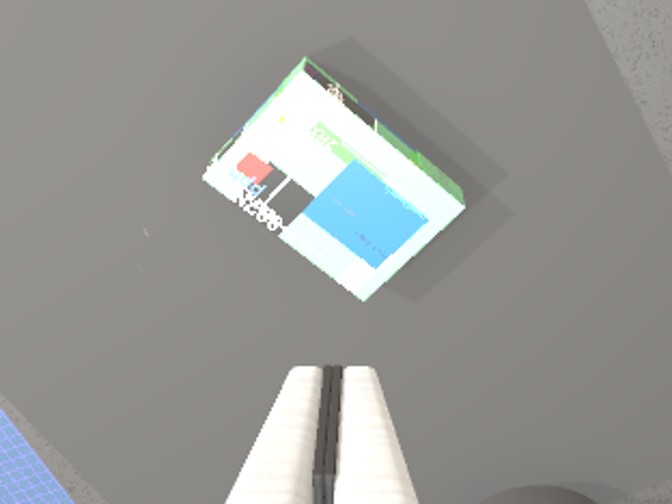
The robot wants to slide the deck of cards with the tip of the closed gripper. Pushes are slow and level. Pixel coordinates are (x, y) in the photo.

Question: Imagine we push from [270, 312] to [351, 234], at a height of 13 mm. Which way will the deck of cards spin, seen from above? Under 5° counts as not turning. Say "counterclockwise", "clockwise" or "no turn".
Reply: counterclockwise
